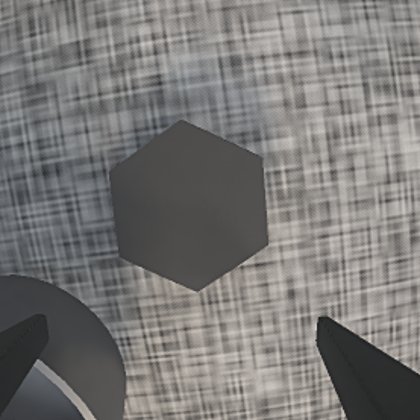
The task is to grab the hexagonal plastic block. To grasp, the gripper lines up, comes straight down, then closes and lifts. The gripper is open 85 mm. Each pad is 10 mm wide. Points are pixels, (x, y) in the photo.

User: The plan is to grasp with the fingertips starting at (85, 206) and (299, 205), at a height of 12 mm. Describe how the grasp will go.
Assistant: It's held firmly, and lifts cleanly.
